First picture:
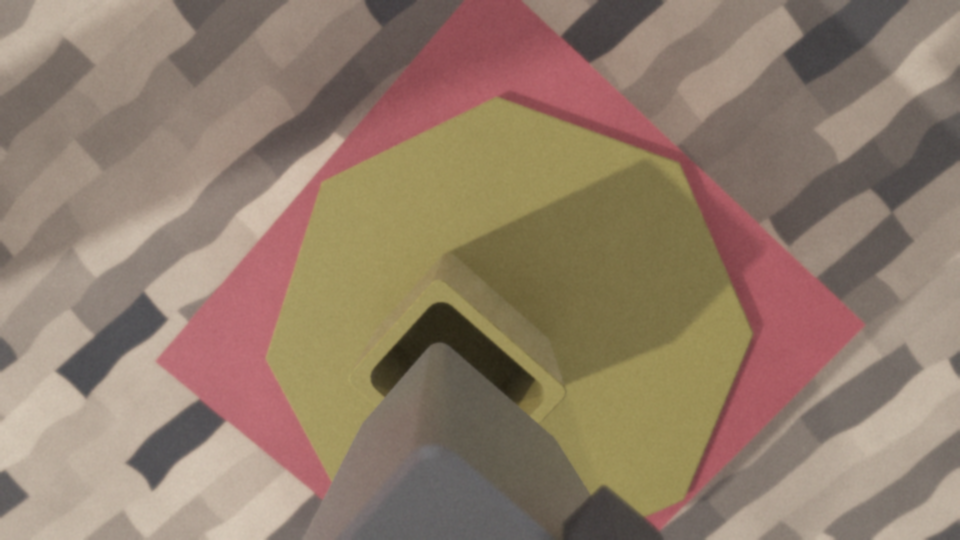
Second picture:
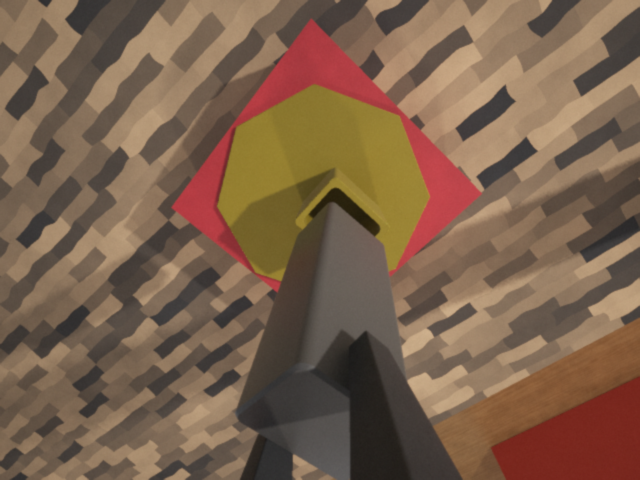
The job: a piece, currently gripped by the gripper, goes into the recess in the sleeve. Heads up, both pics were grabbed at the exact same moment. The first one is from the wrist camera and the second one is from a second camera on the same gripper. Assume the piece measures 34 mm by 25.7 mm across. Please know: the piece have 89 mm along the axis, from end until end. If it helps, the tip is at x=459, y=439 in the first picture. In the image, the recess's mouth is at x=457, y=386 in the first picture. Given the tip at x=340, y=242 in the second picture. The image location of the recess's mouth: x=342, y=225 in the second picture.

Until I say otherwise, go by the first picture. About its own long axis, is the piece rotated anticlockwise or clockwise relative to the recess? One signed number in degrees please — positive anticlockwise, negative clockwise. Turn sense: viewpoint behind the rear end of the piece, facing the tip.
0.6
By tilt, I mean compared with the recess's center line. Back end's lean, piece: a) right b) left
a
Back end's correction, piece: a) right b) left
b
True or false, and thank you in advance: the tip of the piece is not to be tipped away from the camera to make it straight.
True
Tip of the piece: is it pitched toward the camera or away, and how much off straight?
Away, 8.6°
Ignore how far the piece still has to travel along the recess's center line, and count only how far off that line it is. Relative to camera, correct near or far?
Near
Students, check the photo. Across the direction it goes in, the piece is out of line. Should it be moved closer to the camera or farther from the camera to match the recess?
Closer
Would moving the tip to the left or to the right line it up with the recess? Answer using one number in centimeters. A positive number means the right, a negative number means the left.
-0.15
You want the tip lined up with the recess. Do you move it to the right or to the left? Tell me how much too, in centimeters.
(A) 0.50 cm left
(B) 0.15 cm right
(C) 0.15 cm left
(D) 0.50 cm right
C
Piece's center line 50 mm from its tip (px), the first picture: x=466, y=522
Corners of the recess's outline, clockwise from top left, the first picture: x=439, y=294, x=551, y=392, x=474, y=473, x=363, y=379
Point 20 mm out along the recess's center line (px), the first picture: x=454, y=414
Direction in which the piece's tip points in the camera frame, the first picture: [-0.05, -0.01, 1.00]
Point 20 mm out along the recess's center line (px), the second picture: x=342, y=236
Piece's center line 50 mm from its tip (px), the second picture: x=334, y=314
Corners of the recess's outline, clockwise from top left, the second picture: x=335, y=184, x=383, y=228, x=348, y=262, x=301, y=221
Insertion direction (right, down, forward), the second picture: [0.06, -0.33, 0.94]
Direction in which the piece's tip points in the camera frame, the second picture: [0.11, -0.46, 0.88]
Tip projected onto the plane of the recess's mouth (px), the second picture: x=339, y=223
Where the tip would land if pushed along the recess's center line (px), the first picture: x=463, y=390
